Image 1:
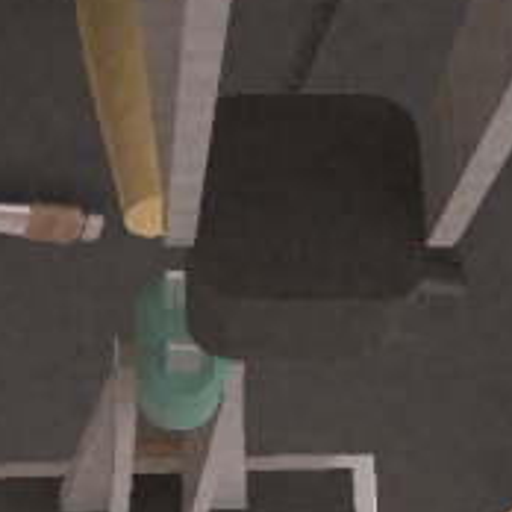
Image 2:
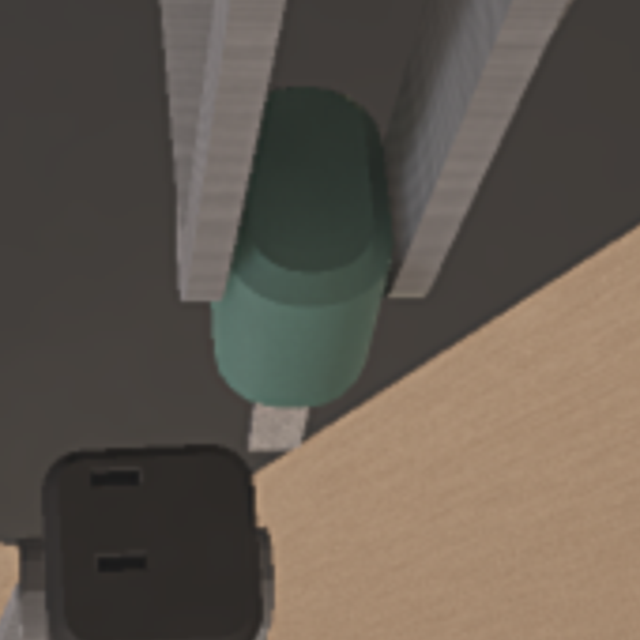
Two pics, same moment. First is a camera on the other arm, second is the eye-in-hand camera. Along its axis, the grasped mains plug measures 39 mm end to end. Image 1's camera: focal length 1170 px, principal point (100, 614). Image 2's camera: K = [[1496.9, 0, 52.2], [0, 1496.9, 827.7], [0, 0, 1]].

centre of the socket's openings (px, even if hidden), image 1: (316, 245)
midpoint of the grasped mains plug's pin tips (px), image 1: (184, 308)
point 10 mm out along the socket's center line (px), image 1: (305, 280)
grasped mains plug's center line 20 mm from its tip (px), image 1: (180, 340)
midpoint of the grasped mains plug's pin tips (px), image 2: (270, 402)
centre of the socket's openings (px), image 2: (118, 519)
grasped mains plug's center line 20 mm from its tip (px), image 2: (287, 299)
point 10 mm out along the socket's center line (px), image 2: (122, 496)
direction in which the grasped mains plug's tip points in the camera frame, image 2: [0.04, 0.31, 0.95]
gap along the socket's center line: 27.8 mm
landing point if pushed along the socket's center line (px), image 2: (241, 478)
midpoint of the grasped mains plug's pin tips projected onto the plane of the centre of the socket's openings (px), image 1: (196, 215)
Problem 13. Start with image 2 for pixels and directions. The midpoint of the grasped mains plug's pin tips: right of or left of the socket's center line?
right
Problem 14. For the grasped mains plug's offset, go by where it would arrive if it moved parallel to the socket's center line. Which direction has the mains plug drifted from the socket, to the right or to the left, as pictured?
It has drifted to the right.
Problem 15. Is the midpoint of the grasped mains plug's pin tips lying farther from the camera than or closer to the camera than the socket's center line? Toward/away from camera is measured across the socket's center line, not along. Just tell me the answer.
farther
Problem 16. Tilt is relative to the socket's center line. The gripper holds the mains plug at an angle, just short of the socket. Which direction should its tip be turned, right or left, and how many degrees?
Left, 6 degrees
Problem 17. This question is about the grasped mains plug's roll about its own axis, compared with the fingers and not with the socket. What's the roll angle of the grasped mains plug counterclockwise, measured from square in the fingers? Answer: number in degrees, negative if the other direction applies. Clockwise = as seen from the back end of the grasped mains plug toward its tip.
0
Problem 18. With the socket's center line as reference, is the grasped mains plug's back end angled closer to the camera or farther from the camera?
farther
